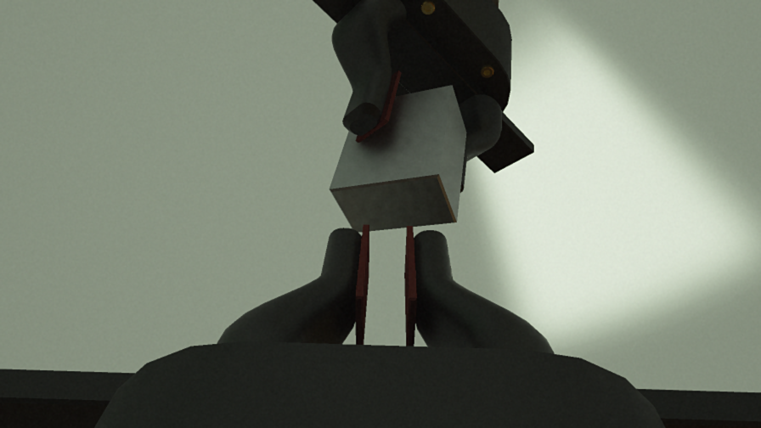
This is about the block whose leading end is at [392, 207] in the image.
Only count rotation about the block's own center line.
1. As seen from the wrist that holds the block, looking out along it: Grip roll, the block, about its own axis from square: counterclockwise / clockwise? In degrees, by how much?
Counterclockwise, 26°
